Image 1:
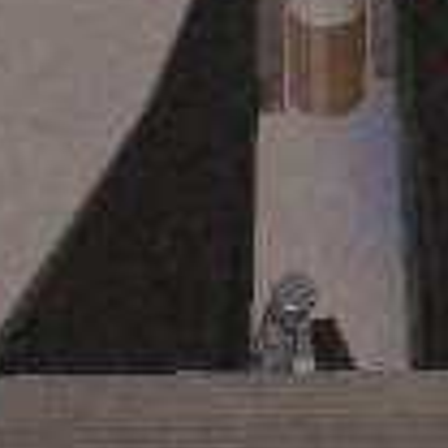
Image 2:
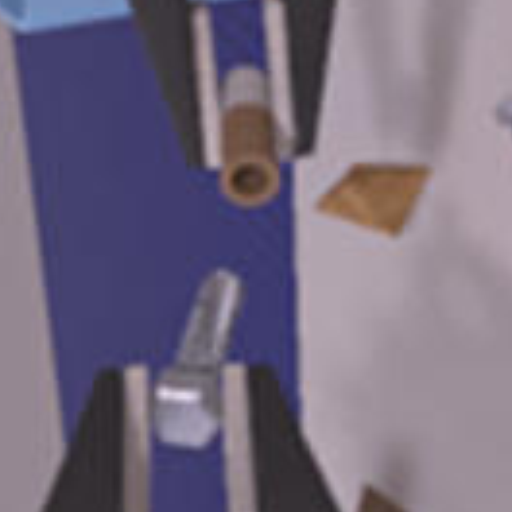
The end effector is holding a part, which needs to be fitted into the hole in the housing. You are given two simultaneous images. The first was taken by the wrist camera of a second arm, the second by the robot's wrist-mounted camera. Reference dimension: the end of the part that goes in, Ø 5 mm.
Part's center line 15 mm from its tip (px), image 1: [269, 355]
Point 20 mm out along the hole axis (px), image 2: [254, 269]
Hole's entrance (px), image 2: [250, 180]
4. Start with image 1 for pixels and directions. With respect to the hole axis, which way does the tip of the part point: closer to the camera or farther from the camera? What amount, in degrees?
Closer, 2 degrees
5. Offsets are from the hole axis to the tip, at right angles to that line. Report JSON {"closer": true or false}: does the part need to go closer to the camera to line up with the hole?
{"closer": false}
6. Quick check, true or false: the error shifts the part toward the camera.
True
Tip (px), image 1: [295, 289]
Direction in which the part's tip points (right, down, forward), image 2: [0.21, -0.65, 0.73]
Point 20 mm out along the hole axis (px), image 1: [326, 204]
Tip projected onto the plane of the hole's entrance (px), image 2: [220, 153]
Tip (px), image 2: [224, 288]
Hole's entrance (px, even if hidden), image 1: [326, 88]
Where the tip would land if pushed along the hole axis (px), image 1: [292, 124]
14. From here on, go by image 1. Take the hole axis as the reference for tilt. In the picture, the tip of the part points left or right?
right
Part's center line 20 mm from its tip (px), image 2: [185, 406]
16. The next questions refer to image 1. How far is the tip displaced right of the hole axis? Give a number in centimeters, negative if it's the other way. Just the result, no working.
-0.36
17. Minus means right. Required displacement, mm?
-3.6 mm
